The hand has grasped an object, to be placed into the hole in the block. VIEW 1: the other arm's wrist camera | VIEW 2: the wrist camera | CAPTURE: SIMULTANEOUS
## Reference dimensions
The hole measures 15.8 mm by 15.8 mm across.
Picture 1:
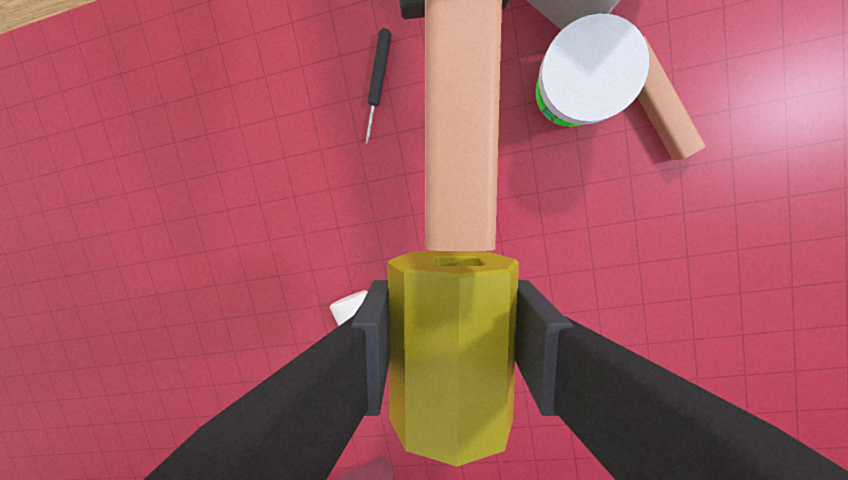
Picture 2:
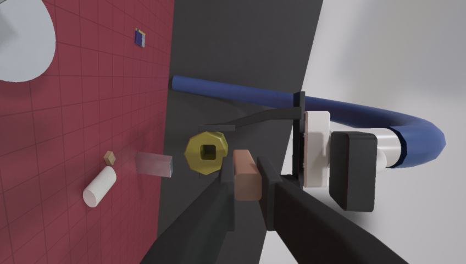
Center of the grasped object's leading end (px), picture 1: (458, 245)
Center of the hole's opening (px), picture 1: (457, 260)
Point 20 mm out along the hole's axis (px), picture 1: (458, 200)
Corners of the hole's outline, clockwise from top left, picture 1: (433, 256), (478, 256), (485, 265), (434, 265)
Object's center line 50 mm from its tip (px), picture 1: (460, 18)
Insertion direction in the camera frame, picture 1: [0.00, 0.99, 0.14]
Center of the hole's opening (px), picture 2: (207, 152)
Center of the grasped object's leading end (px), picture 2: (241, 157)
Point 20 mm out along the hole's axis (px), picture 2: (205, 156)
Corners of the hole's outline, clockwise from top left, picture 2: (199, 144), (215, 144), (215, 160), (200, 160)
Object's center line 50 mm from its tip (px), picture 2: (244, 171)
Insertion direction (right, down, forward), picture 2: [-0.01, -0.08, 1.00]
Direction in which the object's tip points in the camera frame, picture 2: [-0.01, -0.08, 1.00]
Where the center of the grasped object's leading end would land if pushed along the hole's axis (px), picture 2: (240, 155)
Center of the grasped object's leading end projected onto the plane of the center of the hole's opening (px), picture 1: (457, 287)
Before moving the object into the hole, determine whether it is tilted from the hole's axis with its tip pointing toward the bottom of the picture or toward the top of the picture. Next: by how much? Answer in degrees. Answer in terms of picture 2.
0 degrees
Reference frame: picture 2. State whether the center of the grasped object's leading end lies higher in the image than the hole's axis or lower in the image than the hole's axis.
Lower
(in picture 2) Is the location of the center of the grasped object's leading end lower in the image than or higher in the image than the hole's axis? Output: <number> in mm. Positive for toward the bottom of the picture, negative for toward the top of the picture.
3.0
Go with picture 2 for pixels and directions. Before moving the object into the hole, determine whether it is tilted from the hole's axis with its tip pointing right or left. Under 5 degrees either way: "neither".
neither
